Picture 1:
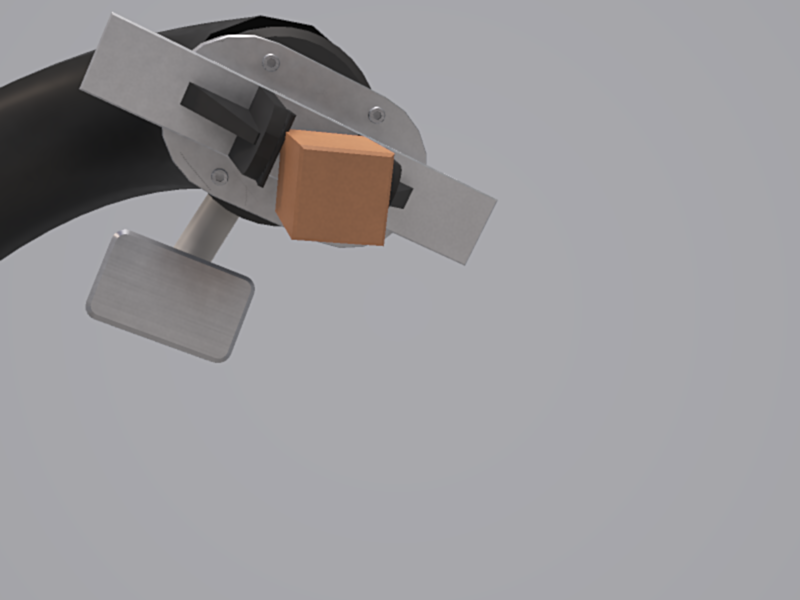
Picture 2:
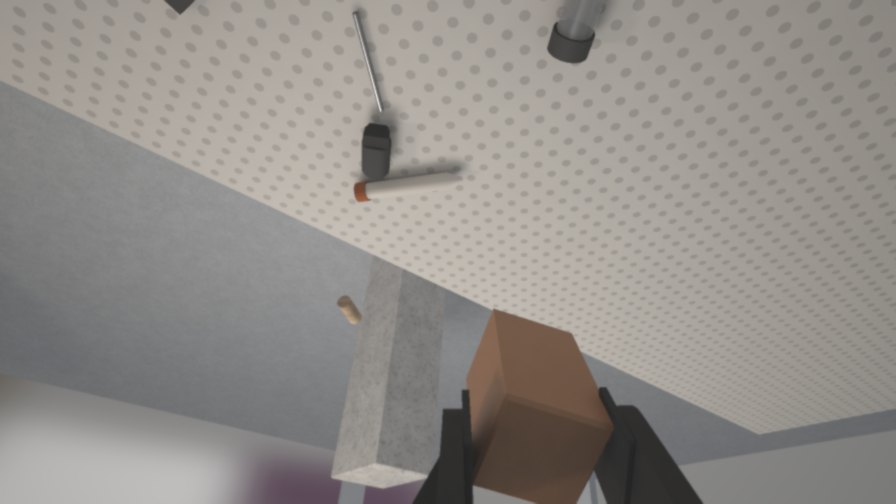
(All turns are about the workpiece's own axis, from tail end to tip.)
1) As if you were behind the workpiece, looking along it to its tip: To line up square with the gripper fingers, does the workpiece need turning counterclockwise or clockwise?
counterclockwise
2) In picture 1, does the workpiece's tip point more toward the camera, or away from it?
toward
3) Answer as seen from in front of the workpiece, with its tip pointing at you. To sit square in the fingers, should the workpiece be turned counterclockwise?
no
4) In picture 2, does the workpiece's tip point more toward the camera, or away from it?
away
